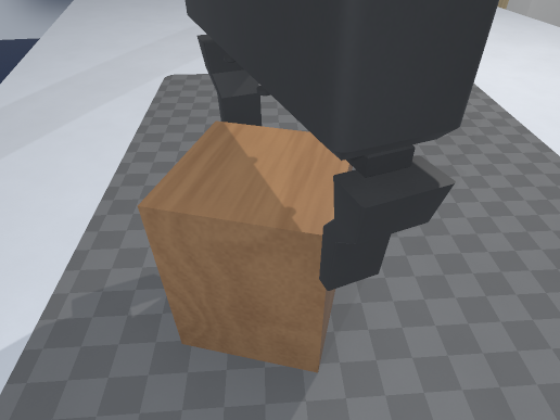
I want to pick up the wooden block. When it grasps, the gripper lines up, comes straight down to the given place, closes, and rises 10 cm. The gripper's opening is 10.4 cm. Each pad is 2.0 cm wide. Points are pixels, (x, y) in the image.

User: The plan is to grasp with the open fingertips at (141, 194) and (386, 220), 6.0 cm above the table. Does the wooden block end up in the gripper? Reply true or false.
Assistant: true
